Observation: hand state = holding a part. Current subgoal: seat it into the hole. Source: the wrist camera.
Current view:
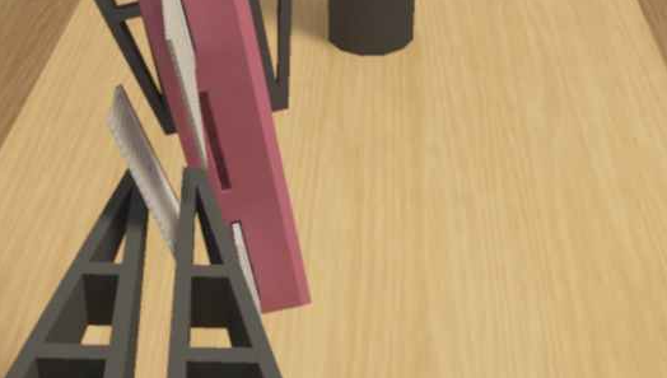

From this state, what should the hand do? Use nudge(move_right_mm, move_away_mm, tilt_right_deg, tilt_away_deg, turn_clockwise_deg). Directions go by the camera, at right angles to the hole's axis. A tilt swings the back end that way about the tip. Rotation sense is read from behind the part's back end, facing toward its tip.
nudge(12.6, 6.1, 0, 27, 11)
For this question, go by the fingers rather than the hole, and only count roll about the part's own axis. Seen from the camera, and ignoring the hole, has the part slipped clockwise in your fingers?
No
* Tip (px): [147, 143]
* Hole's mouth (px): [214, 144]
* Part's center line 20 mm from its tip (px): [146, 168]
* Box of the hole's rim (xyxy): [195, 92, 231, 191]
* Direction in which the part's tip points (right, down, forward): [-0.05, -0.21, 0.98]
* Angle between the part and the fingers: 26 deg
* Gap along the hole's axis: 5.4 mm
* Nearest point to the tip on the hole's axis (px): [217, 161]
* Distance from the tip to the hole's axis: 14.0 mm
